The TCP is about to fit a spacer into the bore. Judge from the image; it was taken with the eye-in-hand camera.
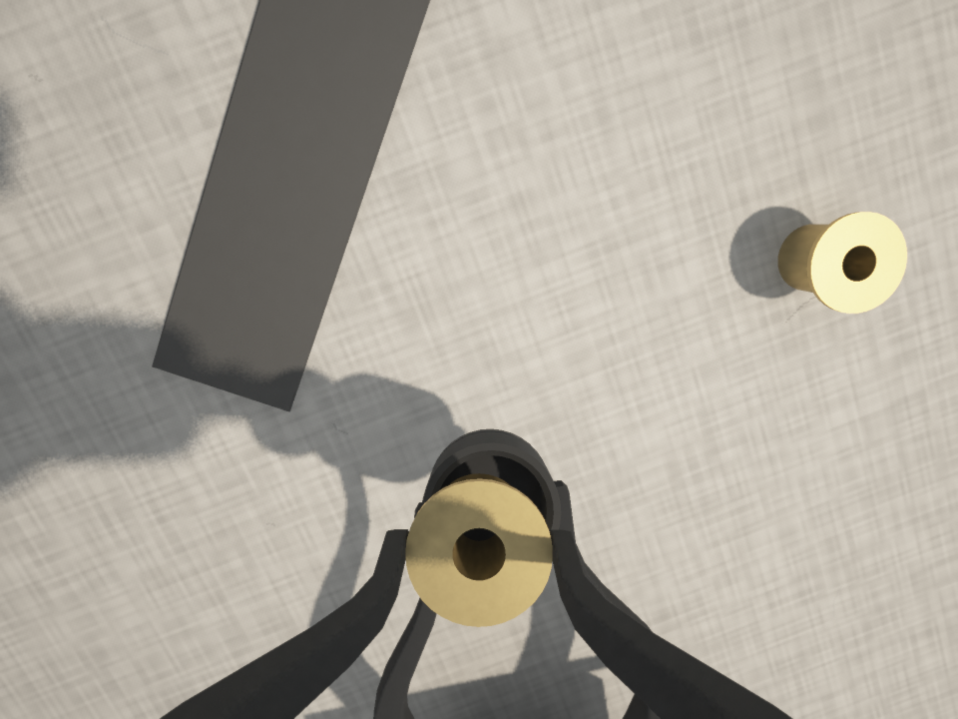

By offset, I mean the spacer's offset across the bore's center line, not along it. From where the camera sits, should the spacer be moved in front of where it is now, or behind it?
in front

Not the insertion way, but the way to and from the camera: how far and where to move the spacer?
1 mm closer to the camera

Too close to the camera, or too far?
Too far.

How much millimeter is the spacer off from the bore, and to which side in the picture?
3 mm to the left
